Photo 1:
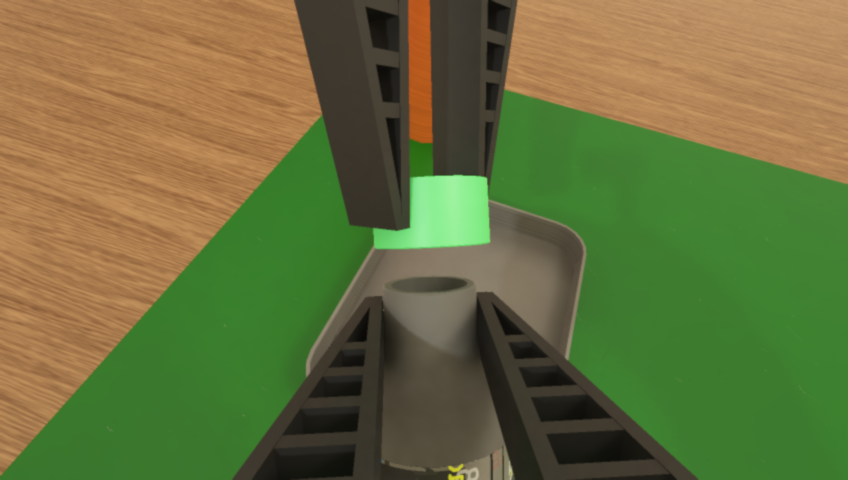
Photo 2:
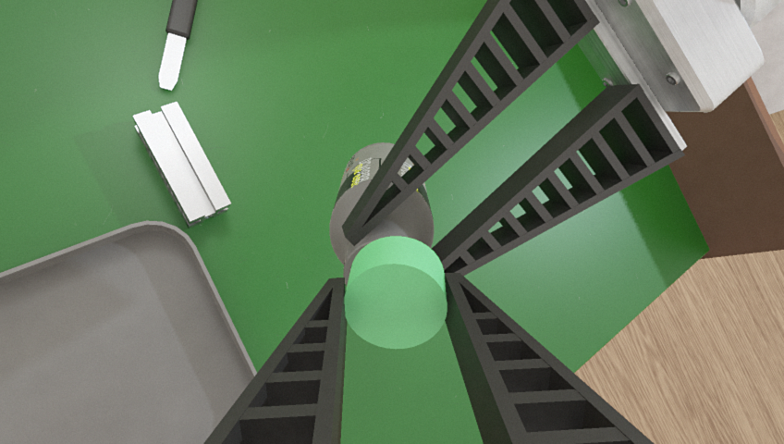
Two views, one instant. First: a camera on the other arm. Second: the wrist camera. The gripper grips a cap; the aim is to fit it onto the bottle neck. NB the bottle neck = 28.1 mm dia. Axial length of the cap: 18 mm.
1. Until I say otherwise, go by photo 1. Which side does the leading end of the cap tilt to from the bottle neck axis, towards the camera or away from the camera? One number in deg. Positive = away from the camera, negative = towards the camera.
-5
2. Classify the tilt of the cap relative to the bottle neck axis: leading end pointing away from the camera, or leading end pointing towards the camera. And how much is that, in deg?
Towards, 5°
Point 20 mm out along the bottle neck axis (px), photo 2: (379, 303)
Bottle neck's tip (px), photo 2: (380, 275)
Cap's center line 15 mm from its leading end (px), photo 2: (395, 303)
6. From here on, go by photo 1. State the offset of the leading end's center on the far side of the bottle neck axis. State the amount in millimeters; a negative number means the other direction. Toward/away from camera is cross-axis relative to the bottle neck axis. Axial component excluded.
-8.4
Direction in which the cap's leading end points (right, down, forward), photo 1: [0.05, 1.00, 0.03]
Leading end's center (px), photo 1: (432, 245)
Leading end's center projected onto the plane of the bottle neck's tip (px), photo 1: (433, 289)
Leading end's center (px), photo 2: (397, 277)
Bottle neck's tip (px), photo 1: (429, 283)
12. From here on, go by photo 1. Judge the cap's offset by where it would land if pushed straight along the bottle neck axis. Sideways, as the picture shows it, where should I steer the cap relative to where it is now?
Further left
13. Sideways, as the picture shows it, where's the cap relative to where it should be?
Too far right
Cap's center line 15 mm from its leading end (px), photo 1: (429, 192)
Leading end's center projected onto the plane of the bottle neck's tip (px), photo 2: (396, 260)
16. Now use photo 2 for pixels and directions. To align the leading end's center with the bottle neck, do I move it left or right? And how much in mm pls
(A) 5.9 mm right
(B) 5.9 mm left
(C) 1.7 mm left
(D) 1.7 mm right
B
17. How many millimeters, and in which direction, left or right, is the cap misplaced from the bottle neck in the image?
5.9 mm, right
